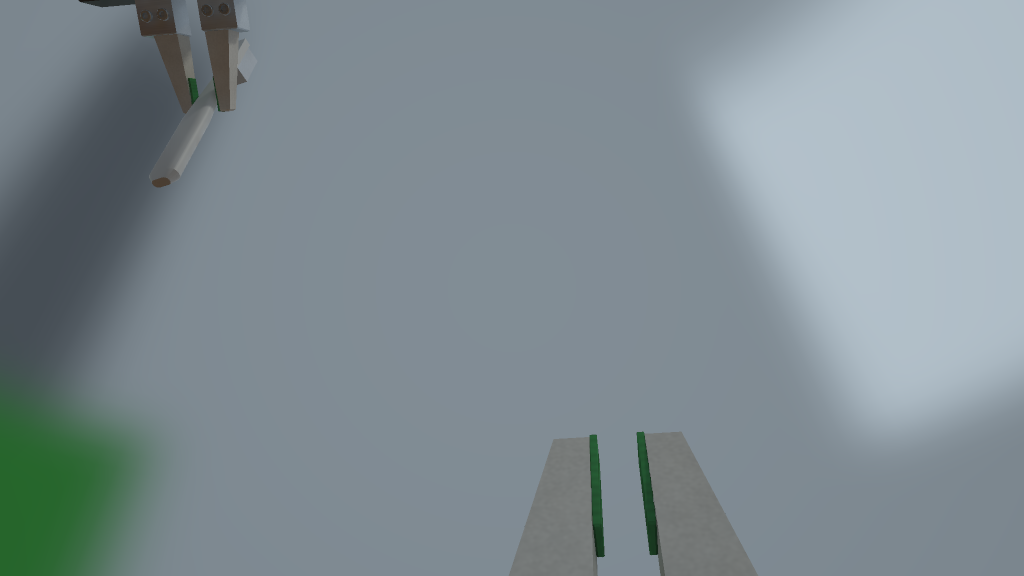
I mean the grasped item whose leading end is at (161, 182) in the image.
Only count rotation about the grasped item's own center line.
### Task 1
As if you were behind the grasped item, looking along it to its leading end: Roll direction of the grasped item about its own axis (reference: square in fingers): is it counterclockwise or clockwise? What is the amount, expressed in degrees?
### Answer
14° clockwise
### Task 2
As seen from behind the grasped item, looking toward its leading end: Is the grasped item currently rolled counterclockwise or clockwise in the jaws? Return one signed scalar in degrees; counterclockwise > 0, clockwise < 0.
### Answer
-14
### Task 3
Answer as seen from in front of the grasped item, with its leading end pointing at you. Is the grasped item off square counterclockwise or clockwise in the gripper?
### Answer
Counterclockwise
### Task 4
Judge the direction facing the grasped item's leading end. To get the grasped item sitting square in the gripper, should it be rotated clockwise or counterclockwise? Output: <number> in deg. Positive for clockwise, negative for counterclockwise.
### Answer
+14
